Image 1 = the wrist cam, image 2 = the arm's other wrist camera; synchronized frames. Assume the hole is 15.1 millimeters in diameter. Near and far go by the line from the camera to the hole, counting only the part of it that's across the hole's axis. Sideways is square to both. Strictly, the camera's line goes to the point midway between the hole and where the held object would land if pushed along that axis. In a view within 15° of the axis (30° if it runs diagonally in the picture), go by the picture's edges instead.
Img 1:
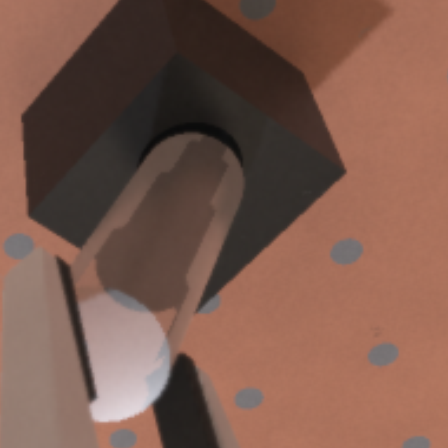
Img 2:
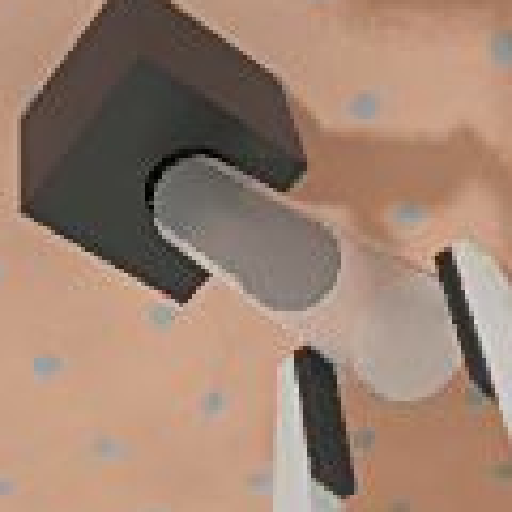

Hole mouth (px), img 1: x=189, y=168
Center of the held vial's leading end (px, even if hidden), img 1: x=192, y=181
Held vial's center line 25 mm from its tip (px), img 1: x=163, y=234
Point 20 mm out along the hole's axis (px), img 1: x=209, y=245
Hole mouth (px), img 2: x=192, y=190
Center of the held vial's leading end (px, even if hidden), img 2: x=194, y=201
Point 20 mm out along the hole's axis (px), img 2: x=206, y=261
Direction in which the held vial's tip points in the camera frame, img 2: [-0.34, -0.33, 0.88]
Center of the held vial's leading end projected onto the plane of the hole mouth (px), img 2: x=192, y=189
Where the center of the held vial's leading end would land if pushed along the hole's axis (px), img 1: x=188, y=168

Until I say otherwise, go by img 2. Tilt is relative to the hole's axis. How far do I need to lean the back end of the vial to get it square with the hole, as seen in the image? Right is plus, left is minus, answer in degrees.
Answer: -17.9°

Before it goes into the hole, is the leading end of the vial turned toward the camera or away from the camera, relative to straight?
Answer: away
